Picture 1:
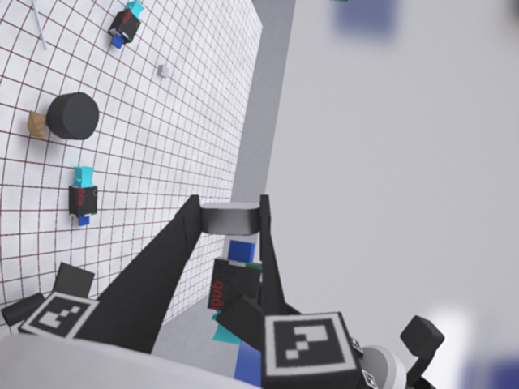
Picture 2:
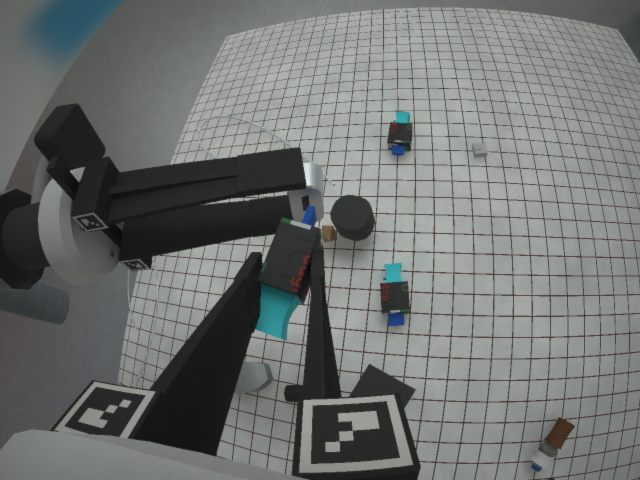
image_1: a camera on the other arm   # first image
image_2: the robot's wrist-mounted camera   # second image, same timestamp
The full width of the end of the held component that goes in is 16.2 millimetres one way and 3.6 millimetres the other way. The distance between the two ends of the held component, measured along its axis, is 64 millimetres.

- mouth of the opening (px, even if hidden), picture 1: [235, 231]
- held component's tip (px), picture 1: [242, 241]
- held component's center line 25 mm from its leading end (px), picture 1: [236, 280]
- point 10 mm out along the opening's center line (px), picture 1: [235, 246]
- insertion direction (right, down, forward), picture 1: [0.01, -0.99, -0.16]
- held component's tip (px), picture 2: [312, 212]
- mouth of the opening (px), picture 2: [305, 204]
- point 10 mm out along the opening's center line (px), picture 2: [305, 220]
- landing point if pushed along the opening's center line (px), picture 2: [312, 199]
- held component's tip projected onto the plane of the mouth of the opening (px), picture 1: [242, 229]
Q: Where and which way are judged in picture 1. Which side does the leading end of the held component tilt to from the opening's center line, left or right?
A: right
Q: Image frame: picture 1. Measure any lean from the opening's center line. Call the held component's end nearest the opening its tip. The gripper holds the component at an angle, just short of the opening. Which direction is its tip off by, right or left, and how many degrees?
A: Right, 10 degrees
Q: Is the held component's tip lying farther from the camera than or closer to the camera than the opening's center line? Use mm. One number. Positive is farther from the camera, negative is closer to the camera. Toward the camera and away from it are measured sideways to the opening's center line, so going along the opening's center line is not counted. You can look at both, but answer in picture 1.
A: 3.1
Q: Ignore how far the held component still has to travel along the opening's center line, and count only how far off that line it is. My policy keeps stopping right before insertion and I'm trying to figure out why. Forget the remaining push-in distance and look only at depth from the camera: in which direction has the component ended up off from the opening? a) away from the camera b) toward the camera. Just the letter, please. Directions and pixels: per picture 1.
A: a
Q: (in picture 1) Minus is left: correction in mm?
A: -4.5 mm
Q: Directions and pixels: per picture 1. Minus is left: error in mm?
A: 4.5 mm
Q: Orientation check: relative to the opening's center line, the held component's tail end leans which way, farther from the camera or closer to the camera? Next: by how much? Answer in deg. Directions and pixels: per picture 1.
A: 20° closer
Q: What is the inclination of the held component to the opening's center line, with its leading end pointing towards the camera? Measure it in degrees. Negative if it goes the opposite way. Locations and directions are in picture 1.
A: -20
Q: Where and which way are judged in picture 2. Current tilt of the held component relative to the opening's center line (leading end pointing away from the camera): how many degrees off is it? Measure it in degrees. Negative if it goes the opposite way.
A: -9
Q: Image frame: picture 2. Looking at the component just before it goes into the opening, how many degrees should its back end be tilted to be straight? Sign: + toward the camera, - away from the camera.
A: +9°
